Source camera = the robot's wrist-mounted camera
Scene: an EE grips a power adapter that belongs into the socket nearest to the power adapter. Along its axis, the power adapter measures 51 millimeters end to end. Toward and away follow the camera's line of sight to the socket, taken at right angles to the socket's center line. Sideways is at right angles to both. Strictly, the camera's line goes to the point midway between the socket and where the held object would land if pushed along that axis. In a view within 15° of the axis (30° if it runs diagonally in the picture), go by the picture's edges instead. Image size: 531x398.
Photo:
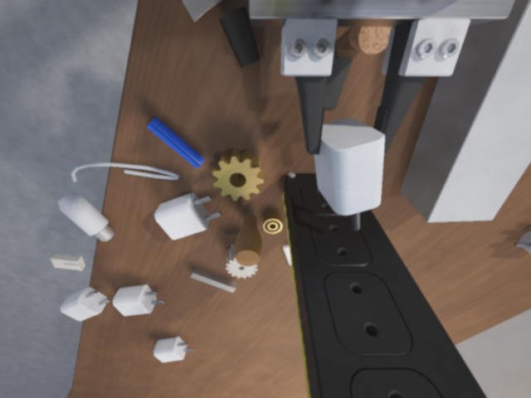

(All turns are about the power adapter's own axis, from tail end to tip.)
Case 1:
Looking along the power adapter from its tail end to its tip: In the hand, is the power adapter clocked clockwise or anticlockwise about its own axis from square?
Anticlockwise
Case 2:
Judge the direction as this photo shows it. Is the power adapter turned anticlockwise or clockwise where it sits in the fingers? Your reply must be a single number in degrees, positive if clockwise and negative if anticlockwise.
-9.0
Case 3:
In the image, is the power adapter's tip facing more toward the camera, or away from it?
Away
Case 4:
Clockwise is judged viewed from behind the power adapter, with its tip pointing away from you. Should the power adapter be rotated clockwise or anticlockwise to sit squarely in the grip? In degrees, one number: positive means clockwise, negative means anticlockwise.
9.0
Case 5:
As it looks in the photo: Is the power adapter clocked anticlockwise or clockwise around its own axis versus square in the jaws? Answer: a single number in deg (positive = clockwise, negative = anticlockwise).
-9.0
